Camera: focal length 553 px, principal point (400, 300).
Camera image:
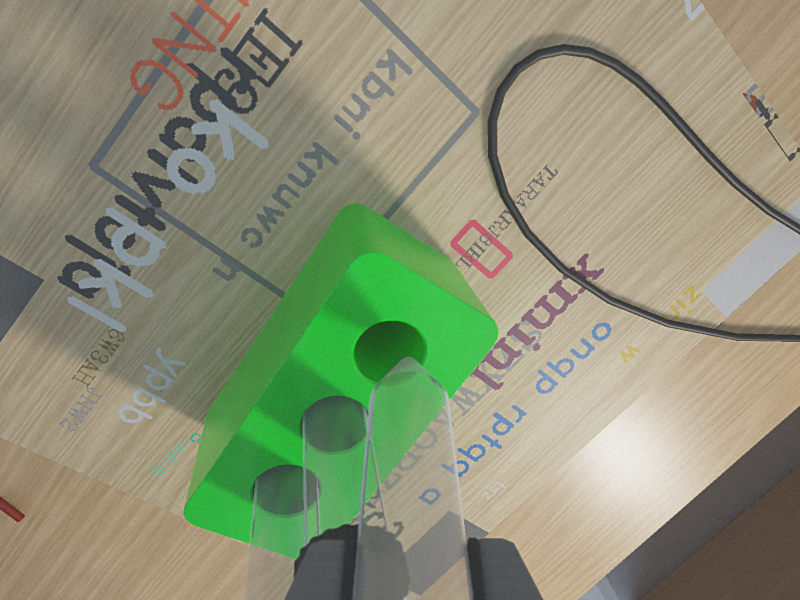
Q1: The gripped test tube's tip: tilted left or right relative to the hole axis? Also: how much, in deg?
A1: right, 10°
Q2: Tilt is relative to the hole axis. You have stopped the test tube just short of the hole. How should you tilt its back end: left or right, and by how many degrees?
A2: Right, 10°
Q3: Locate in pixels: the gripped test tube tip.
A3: (408, 364)
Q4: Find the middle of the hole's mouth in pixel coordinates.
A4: (389, 353)
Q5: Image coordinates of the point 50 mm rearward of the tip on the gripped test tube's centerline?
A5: (410, 494)
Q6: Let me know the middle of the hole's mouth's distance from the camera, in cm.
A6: 17.0 cm
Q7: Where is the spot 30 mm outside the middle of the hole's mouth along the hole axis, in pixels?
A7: (407, 413)
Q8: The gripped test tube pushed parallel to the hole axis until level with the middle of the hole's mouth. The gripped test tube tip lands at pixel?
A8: (403, 351)
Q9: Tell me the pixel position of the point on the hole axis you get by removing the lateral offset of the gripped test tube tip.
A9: (393, 366)
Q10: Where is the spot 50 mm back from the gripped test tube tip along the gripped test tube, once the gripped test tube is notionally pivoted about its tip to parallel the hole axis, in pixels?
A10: (450, 487)
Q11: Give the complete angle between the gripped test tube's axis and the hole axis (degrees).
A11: 10°
